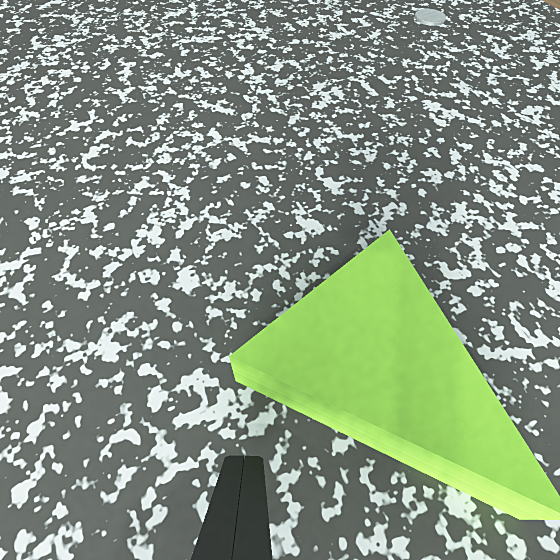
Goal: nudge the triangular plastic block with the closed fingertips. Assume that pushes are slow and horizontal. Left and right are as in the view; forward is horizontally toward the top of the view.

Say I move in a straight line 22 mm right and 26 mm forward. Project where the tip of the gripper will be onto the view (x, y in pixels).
(323, 369)

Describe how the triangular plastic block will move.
It slides, and turns clockwise by about 15° (seen from above).

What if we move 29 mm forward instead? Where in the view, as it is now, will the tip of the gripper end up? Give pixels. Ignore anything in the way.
(249, 360)

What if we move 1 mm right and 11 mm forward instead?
(248, 421)

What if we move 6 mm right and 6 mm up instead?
(265, 462)

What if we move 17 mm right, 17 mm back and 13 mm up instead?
(318, 547)

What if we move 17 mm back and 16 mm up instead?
(235, 548)

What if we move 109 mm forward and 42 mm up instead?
(253, 80)
